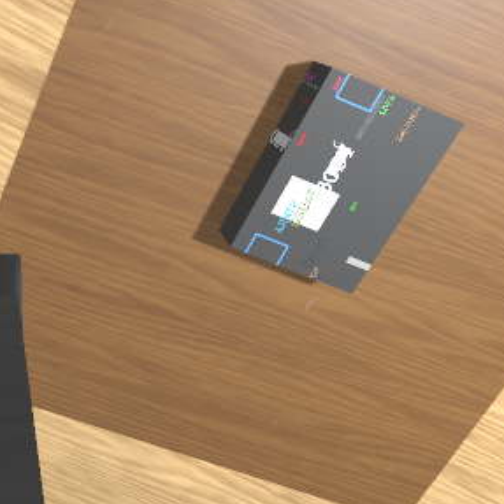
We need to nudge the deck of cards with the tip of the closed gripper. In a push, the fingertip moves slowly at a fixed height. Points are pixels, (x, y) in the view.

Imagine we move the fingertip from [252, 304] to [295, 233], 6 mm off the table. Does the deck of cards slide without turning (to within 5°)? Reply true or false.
true
